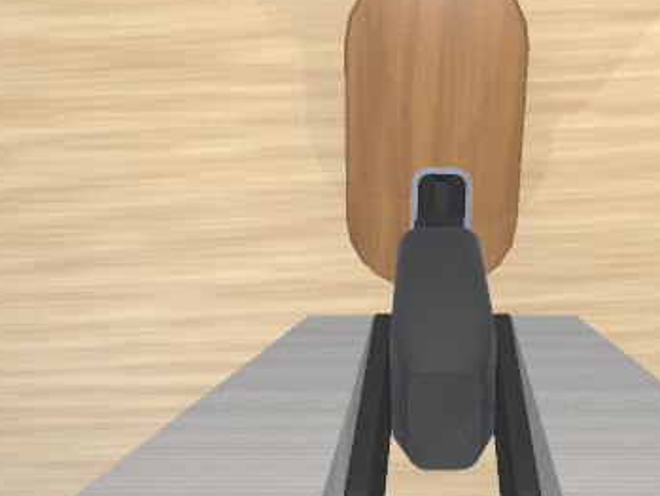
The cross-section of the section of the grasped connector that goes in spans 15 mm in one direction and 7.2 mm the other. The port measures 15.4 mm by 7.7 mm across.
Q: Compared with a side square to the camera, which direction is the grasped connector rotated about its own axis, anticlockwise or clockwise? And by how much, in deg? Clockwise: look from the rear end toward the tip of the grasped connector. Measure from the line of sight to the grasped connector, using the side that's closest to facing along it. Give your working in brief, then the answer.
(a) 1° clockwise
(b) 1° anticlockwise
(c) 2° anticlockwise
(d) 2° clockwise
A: Across its tip, its midline runs from (414,260) to (462,260)
Square to the camera, that would run from (414,261) to (462,259)
So it's rolled about 2° clockwise
So: d
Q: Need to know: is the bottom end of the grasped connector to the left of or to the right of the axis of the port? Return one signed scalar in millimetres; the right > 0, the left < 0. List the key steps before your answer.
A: Tip at (438,260), port at (440,218)
Gap along the axis ≈ 9.0 mm
Pushed straight in, it lands at (438,233)
Its miss has a component of 2.0 px to the left
Scale that way ≈ 6.17 px/mm
Offset = 2.0 / 6.17 = 0.3 mm
So: -0.3
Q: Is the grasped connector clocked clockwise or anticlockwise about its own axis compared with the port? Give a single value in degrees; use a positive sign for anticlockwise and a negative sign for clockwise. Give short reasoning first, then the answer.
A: Across its tip, its midline runs from (414,260) to (462,260)
Matched to the port, that would run from (414,259) to (462,260)
So it's rolled about 2° anticlockwise
So: 2
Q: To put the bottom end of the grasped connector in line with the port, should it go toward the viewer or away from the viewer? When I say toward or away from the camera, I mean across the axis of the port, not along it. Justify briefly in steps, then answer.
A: Tip at (438,260), port at (440,218)
Gap along the axis ≈ 9.0 mm
Pushed straight in, it lands at (438,233)
Its miss has a component of 15.3 px away from the viewer
Scale that way ≈ 5.66 px/mm
Offset = 15.3 / 5.66 = 2.7 mm
So: toward
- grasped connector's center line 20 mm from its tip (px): (441,336)
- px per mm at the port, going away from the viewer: 5.7
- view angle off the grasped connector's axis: 27°
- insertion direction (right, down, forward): [0.00, -0.28, 0.96]
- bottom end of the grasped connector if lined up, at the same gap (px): (440,243)
